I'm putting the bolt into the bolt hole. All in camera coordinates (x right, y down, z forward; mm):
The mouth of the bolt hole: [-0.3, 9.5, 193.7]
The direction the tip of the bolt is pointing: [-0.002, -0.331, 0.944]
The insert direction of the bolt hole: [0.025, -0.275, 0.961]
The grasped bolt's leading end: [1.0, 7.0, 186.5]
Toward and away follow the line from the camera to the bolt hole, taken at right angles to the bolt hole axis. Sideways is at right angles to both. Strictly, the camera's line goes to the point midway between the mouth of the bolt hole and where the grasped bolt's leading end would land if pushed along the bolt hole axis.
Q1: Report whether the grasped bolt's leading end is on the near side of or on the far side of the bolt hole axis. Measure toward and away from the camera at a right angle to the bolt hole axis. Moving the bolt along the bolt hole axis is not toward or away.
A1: near side

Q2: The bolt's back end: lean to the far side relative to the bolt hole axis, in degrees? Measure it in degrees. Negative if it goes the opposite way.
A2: 3

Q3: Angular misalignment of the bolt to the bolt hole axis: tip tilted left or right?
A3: left

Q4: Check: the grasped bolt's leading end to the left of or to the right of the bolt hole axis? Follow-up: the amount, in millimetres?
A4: right, 1.1 mm
